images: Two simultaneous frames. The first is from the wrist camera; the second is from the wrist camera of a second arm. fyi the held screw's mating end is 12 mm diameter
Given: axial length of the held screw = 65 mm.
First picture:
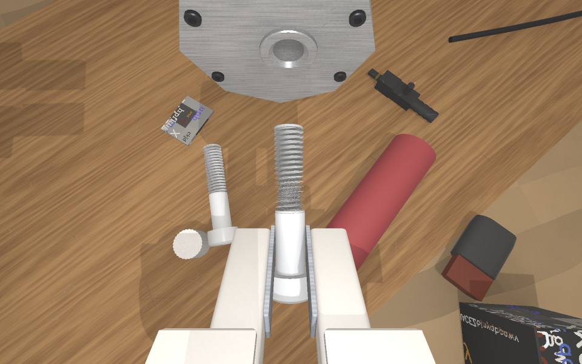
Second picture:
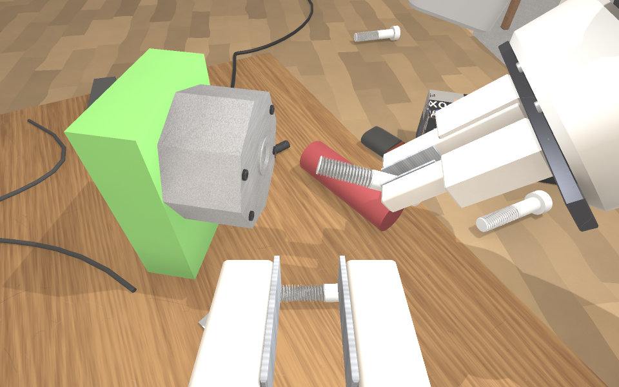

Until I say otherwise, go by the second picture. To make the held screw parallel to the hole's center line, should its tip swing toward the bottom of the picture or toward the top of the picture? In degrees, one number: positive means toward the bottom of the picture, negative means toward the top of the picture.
8
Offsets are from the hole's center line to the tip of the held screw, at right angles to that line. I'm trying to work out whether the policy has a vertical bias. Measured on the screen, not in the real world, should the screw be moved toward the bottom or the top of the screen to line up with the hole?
Top
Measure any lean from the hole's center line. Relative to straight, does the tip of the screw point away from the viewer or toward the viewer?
toward
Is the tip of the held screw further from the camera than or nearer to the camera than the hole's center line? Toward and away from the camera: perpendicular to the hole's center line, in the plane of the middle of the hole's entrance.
Further
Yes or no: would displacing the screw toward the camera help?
Yes
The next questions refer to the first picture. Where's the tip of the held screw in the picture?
[288, 127]
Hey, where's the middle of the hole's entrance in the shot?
[288, 54]
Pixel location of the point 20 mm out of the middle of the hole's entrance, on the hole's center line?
[288, 97]
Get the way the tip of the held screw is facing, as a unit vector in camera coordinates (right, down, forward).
[-0.02, -1.00, 0.05]
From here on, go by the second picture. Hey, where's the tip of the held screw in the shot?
[318, 164]
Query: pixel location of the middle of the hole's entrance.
[266, 156]
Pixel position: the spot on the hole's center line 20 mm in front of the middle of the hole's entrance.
[298, 160]
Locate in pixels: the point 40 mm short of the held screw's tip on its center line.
[381, 181]
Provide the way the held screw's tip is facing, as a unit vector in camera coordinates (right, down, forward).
[-0.97, -0.25, -0.06]
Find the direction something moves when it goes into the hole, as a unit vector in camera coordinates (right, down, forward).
[-0.99, -0.13, 0.10]
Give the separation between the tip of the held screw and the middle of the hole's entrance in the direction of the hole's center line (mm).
32.2 mm
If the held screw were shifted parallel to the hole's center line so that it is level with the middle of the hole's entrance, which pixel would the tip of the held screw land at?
[266, 158]
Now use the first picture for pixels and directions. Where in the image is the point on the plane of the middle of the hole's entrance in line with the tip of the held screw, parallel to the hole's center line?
[288, 57]
